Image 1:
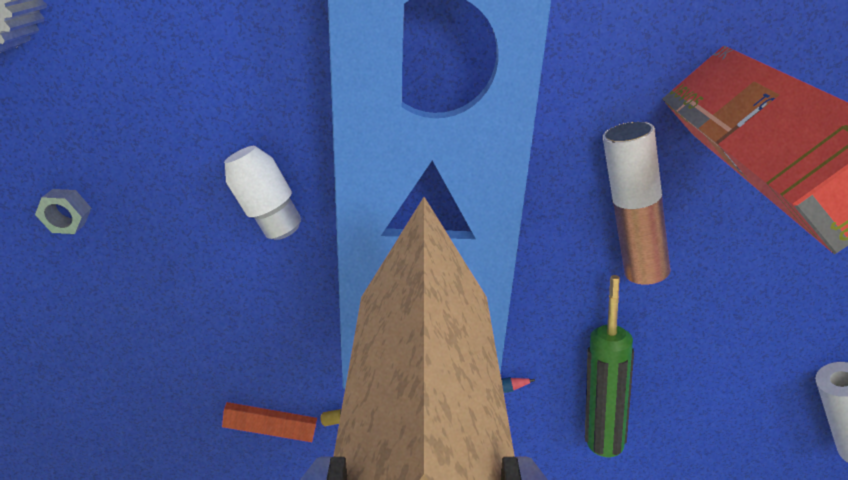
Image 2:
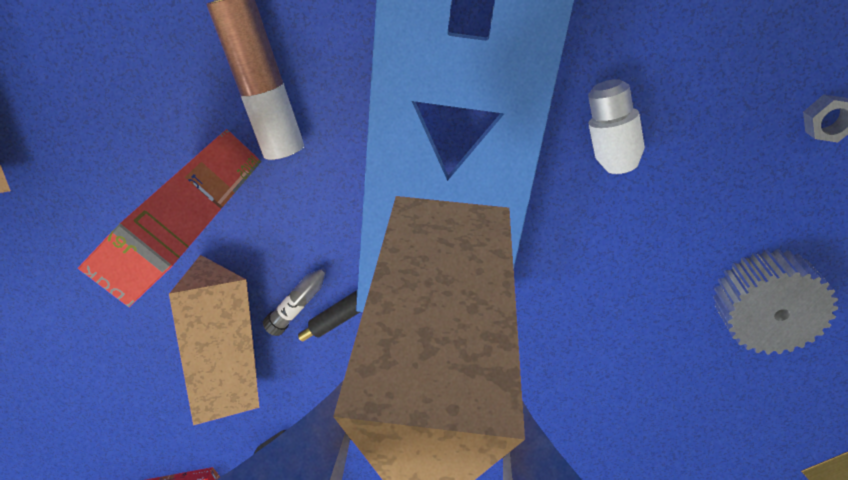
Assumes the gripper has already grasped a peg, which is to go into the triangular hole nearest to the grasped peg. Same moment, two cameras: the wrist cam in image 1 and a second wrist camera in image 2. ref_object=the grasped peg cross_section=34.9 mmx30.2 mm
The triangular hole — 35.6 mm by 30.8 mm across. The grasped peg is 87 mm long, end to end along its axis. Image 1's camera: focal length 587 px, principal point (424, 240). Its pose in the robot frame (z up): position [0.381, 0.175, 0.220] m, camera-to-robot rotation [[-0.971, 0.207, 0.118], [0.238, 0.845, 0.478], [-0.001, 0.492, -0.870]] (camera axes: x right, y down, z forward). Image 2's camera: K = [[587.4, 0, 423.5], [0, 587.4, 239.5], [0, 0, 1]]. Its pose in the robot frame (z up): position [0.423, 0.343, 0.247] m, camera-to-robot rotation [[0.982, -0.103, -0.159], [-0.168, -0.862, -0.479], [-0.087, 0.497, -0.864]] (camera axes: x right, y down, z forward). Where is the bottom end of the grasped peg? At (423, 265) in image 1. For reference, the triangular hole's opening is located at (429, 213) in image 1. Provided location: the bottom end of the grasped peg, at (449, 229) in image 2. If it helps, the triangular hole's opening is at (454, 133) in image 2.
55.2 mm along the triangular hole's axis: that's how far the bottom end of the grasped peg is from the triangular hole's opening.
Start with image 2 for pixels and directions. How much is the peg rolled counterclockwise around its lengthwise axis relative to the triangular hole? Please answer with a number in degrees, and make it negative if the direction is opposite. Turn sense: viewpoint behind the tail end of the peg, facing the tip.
2
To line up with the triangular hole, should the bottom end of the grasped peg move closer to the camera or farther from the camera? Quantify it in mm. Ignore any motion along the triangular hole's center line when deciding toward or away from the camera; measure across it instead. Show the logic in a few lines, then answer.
Image 2: tip at (449, 229), triangular hole at (454, 133)
Image 1: tip at (423, 265), triangular hole at (429, 213)
Let g be the gap along the axis, d the offset away from image 2's camera, and s the offset to the right in image 2
s ≈ 2.1 mm
In image 2 it looks 29.9 mm out along the axis: 0.34 g + 0.94 d - 0.01 s = 29.9
In image 1 it looks 14.1 mm out along the axis: 0.45 g - 0.89 d - 0.03 s = 14.1
Solving: g = 55.0 mm, d = 11.9 mm
Final answer: Closer, 11.9 mm
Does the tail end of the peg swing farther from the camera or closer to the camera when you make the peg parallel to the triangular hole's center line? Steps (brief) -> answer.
If it were straight, the peg would be seen about 29° from end-on
It's seen about 31° from end-on
Its tail end leans 31 - 29 = 2° farther from the camera, so its tip points closer to the camera
Final answer: Closer
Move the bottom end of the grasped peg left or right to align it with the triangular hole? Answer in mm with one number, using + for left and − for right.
2.1
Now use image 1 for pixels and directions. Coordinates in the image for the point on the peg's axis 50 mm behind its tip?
(423, 393)
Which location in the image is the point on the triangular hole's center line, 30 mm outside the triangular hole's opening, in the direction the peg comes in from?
(430, 255)
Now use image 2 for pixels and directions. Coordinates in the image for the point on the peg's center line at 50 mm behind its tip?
(438, 335)
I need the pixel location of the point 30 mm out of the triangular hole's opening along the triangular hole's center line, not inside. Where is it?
(450, 162)
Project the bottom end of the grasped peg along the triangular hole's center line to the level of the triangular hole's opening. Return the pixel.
(456, 162)
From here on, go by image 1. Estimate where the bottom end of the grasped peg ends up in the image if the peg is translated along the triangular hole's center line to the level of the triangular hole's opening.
(424, 182)
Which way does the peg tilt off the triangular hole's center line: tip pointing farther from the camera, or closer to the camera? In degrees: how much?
Farther, 2 degrees
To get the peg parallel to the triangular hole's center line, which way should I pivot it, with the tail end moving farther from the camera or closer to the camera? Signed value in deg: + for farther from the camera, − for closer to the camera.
2
